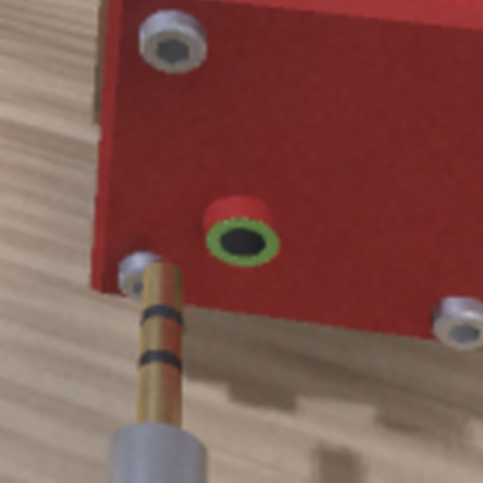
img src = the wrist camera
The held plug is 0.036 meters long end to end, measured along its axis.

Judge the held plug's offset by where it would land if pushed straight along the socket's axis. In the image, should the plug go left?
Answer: No
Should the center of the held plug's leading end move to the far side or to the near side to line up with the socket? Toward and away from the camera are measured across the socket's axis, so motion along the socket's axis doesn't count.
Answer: near side
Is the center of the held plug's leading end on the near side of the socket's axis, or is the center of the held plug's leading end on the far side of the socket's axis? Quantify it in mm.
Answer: far side, 1 mm
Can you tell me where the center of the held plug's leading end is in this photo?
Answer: [163, 268]
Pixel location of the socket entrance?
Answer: [242, 242]
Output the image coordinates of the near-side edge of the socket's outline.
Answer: [242, 227]
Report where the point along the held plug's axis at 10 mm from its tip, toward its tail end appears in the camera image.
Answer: [159, 393]
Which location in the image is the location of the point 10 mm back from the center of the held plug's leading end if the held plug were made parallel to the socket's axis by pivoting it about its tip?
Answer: [160, 394]
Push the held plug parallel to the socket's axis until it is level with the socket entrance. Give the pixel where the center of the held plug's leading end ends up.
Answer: [164, 246]
